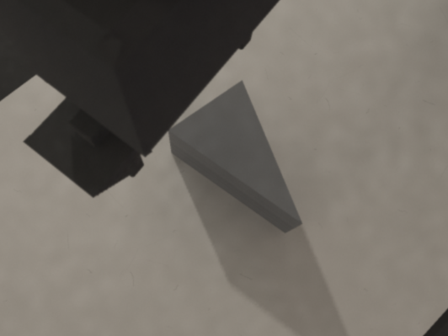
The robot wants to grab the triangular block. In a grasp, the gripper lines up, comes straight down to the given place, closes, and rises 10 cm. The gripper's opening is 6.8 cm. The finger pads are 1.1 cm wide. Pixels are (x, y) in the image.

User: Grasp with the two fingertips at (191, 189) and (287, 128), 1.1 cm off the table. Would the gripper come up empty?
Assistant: No.
